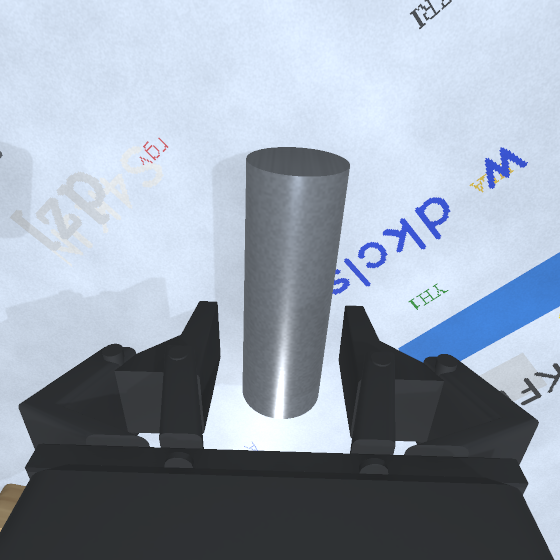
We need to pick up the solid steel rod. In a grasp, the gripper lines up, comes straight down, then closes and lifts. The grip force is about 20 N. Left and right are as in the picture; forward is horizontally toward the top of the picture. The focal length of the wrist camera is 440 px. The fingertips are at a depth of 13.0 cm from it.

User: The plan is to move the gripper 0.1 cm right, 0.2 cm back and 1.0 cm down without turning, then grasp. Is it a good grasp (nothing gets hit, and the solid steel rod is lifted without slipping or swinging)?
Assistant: No.
